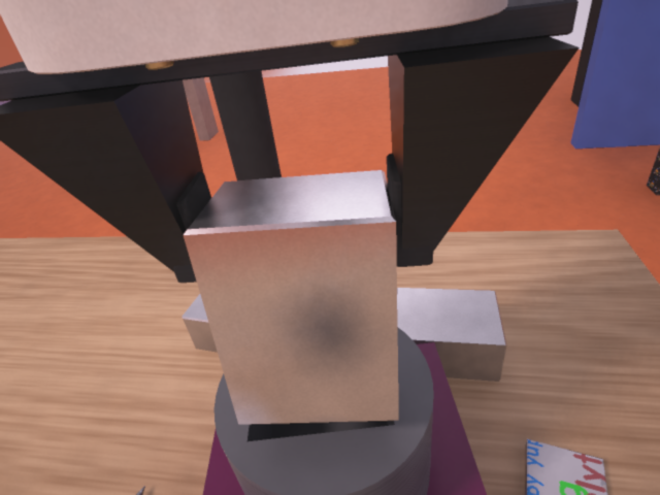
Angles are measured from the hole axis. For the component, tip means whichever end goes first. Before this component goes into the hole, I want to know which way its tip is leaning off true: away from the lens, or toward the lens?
Toward the lens
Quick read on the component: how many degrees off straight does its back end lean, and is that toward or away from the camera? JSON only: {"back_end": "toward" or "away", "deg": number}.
{"back_end": "away", "deg": 5.7}
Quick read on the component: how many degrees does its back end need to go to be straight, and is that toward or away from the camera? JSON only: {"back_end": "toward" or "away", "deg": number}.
{"back_end": "toward", "deg": 5.7}
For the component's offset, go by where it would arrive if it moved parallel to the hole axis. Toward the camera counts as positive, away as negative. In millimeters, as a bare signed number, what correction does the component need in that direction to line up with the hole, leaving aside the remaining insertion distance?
-7.1
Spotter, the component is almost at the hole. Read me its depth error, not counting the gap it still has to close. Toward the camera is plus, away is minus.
+7.1 mm
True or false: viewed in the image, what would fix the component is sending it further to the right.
False
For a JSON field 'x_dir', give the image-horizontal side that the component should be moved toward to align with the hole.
left
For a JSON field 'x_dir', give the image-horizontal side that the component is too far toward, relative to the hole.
right
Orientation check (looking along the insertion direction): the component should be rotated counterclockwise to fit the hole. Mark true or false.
True
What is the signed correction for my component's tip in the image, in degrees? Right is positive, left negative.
2.5°
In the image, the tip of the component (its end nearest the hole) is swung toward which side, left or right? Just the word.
left
